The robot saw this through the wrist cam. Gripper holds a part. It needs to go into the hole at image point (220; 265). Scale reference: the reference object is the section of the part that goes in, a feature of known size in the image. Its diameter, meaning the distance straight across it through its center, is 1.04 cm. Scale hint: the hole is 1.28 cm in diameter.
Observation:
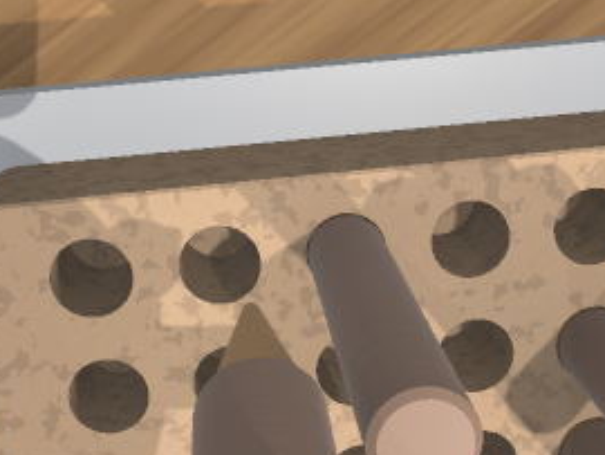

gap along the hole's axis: 54 mm
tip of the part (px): [251, 311]
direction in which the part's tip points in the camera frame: [-0.10, -0.33, 0.94]
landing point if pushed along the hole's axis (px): [237, 198]
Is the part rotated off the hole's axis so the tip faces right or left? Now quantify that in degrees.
right, 1 degree
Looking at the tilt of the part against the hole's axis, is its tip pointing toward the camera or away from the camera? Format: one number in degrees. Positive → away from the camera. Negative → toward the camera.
-2
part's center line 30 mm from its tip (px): [261, 430]
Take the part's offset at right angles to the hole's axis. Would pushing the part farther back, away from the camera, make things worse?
No
